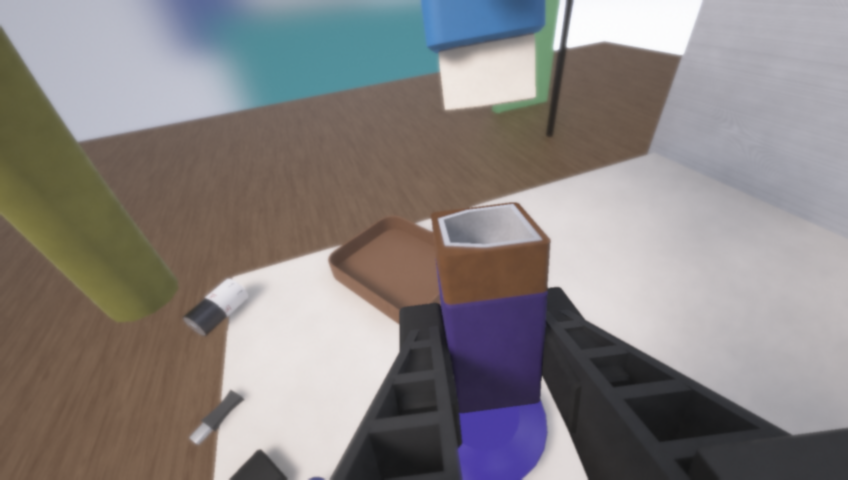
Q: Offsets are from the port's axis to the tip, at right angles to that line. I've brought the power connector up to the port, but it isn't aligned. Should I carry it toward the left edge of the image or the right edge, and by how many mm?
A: The left edge, 1.0 mm
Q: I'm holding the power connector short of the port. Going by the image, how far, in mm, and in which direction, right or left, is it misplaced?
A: 1.0 mm, right
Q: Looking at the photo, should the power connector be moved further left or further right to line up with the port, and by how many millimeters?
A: Further left, 1.0 mm
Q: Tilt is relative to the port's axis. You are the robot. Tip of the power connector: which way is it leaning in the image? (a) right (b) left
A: a
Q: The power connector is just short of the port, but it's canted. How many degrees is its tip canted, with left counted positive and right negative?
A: -3°
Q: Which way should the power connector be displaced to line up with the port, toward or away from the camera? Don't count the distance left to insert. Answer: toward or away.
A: toward
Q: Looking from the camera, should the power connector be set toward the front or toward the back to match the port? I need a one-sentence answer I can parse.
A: It should be set toward the front.
